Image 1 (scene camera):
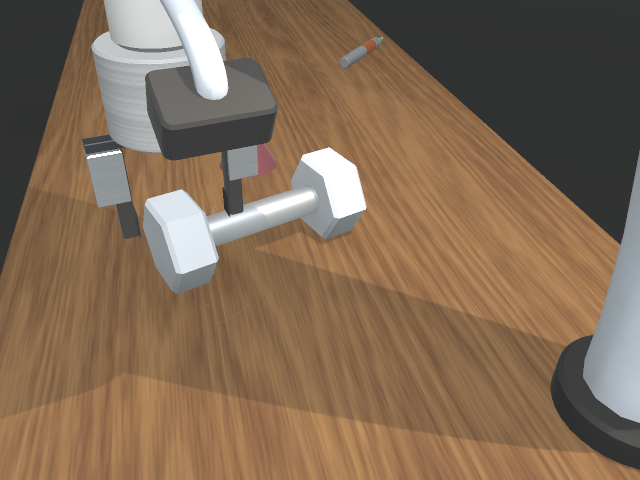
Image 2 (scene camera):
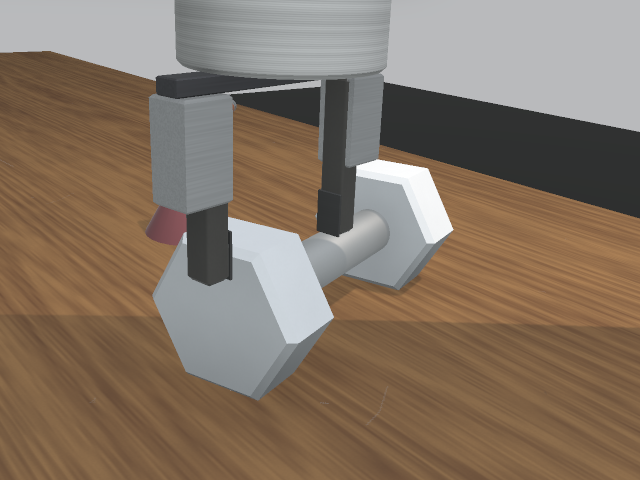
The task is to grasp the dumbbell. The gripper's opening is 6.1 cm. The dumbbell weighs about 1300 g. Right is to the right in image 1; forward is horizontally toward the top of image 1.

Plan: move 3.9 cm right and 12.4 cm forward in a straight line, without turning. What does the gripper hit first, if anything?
The dumbbell
